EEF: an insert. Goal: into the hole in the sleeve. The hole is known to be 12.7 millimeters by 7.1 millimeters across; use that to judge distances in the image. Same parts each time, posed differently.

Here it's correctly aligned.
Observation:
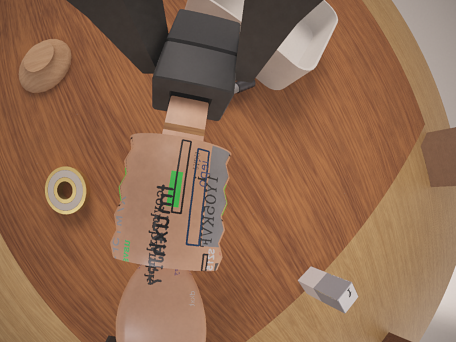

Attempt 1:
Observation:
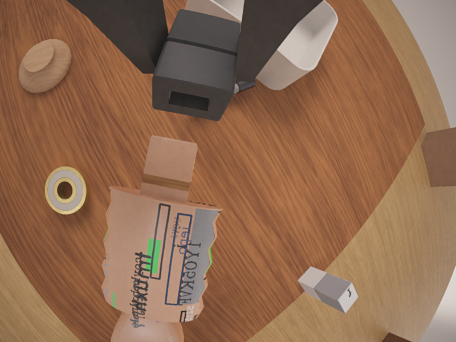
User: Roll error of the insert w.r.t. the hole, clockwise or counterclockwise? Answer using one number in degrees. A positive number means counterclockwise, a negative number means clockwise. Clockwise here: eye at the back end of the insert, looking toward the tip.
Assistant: 6.3
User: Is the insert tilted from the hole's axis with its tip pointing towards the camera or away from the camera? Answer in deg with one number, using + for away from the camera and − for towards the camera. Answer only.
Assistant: -16.7
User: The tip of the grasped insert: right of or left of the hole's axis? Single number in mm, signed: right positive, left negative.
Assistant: -2
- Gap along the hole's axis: 17 mm

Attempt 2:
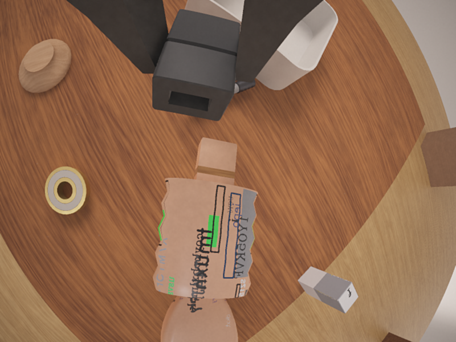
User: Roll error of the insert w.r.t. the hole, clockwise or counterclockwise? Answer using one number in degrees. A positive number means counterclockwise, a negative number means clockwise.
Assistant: -0.5
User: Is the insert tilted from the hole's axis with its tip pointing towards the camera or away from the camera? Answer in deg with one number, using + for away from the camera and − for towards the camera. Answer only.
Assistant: -1.1
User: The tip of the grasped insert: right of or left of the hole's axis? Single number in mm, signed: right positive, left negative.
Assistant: 11
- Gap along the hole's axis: 9 mm

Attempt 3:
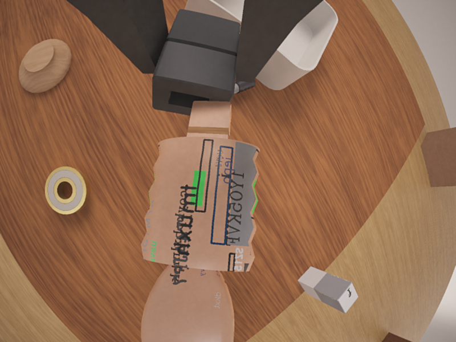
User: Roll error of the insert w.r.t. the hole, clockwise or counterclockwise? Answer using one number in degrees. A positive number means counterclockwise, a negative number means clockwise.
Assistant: 18.9
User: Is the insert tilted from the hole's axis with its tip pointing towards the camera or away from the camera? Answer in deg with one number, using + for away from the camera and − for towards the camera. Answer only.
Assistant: 2.0
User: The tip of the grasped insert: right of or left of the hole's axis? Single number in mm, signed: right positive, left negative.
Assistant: 7
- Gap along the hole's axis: 0 mm

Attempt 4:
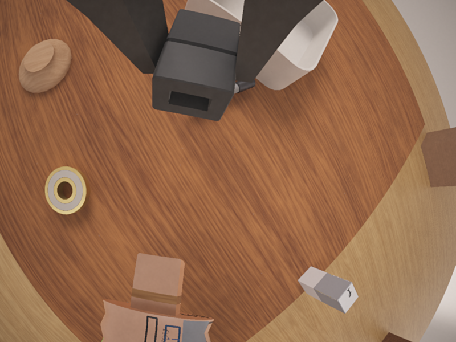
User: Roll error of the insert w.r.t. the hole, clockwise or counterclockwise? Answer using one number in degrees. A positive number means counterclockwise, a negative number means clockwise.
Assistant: 16.1
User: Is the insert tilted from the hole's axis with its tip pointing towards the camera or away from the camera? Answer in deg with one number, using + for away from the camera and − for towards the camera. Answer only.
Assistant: 11.1
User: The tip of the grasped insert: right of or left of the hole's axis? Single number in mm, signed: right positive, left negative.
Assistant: -1
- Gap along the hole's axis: 45 mm

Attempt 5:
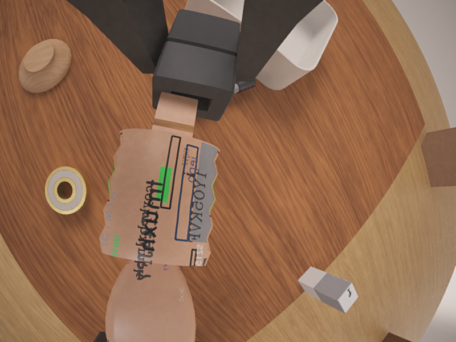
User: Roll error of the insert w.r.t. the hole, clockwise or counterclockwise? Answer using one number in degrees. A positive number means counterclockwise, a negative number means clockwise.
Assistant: -3.5
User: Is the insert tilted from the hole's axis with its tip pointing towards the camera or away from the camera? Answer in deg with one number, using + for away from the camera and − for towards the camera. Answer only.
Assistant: 0.0
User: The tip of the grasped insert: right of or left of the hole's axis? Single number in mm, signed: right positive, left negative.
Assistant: -3
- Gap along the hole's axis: 0 mm
